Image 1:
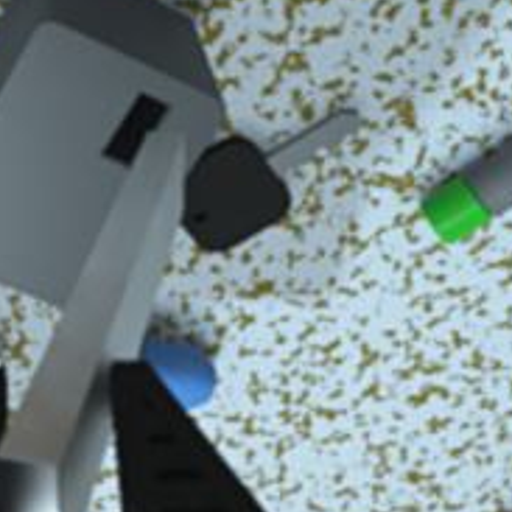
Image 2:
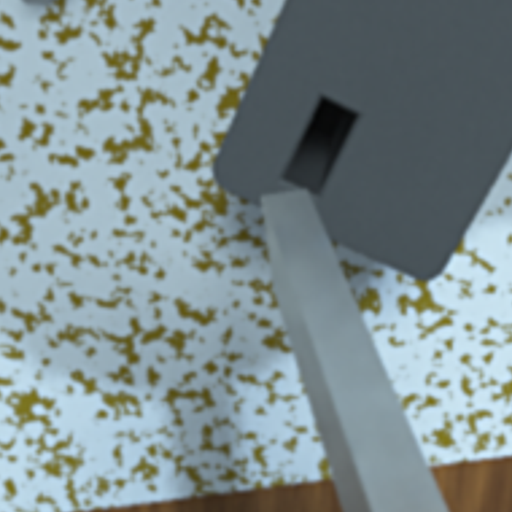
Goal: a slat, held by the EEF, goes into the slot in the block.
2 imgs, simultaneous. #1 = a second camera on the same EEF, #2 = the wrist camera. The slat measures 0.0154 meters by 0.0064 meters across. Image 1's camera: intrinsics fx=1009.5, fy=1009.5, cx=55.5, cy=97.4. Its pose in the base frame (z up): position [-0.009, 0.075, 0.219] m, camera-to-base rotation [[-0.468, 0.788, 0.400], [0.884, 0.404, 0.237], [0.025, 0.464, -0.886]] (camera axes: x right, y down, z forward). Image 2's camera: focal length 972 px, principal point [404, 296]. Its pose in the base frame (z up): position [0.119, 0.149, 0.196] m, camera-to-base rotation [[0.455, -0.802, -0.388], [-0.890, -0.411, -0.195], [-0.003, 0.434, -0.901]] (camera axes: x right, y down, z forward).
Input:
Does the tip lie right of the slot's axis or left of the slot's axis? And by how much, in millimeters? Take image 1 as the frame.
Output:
Right, 3.8 mm
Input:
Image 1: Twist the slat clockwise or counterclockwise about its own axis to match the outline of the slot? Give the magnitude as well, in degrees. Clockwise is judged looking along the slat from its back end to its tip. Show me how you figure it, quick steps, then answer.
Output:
Across its tip, its midline runs from [148, 170] to [183, 174]
Matched to the slot, that would run from [150, 162] to [181, 182]
So it's rolled about 30° counterclockwise
So: Clockwise, 30°
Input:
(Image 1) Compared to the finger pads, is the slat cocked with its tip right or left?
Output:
Right
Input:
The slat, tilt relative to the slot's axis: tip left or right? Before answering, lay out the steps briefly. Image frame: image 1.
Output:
Tip at [165, 172]
50 mm back along its center line: [108, 320]
If it were straight, that would be at [211, 370]
The difference has a component of 90.3 px left
At about 7.53 px/mm, that's 90.3 / 7.53 = 12.0 mm
Its back end leans asin(12.0 / 50) = 14° that way, so its tip points right
So: Right
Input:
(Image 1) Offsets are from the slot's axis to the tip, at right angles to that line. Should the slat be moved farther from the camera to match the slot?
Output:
Yes
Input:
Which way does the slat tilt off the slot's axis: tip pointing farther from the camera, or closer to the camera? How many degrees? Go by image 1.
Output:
Farther, 11°
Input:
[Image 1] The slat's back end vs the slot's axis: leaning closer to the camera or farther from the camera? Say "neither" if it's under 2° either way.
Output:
Closer
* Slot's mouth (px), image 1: [136, 131]
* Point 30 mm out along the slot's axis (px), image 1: [152, 215]
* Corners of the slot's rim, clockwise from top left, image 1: [141, 93], [170, 107], [131, 167], [102, 154]
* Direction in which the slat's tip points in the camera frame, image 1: [0.25, -0.33, 0.91]
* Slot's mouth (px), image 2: [319, 148]
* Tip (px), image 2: [288, 239]
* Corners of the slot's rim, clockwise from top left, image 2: [321, 97], [358, 116], [318, 197], [281, 180]
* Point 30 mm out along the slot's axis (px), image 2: [301, 214]
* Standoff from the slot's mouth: 25.1 mm
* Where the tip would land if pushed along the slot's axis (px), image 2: [305, 182]
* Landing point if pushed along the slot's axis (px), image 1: [150, 105]
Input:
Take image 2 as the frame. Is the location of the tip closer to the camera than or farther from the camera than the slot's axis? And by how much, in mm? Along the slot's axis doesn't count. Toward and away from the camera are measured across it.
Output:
Farther, 6.3 mm
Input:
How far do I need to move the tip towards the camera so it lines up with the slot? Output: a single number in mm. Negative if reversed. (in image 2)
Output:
6.3
